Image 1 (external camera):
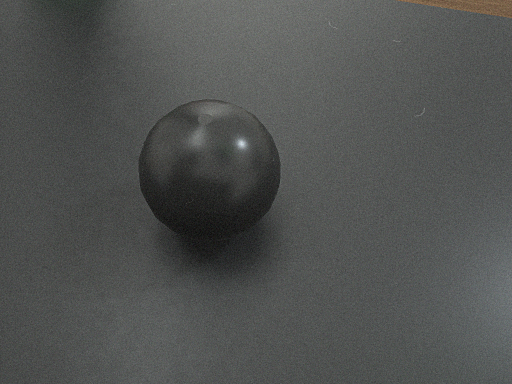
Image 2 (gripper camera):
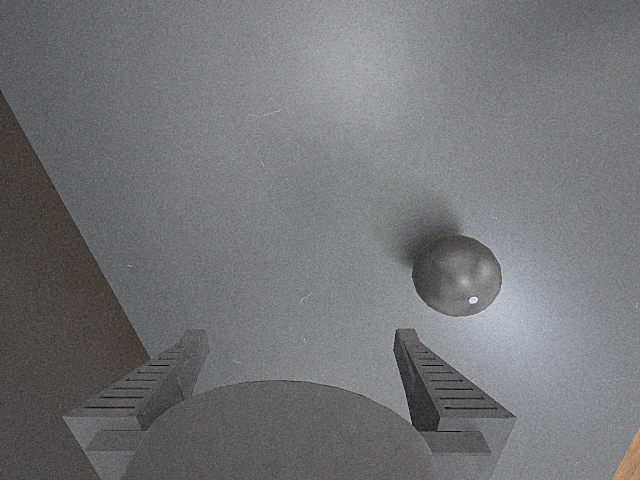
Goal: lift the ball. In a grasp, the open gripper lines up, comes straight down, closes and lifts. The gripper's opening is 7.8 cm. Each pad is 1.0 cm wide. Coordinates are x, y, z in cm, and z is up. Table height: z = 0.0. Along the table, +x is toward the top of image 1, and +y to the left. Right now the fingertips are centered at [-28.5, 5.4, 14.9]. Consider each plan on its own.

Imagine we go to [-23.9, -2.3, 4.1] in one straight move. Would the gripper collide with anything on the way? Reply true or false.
true

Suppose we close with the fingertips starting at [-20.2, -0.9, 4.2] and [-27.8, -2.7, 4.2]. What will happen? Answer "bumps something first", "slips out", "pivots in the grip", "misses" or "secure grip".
bumps something first
